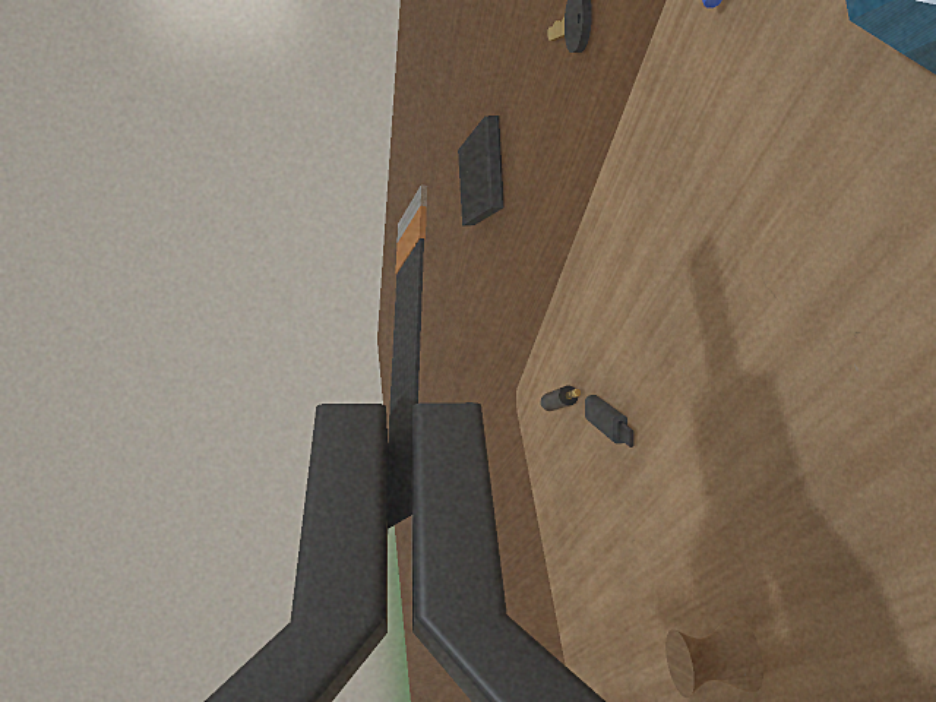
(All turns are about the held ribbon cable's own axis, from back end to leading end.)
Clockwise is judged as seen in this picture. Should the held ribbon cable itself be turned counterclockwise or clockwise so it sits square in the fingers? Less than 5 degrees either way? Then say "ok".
counterclockwise

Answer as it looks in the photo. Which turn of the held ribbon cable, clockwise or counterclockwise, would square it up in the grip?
counterclockwise

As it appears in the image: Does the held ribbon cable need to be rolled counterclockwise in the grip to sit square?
yes

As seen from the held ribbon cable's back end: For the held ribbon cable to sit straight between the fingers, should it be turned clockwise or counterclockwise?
counterclockwise
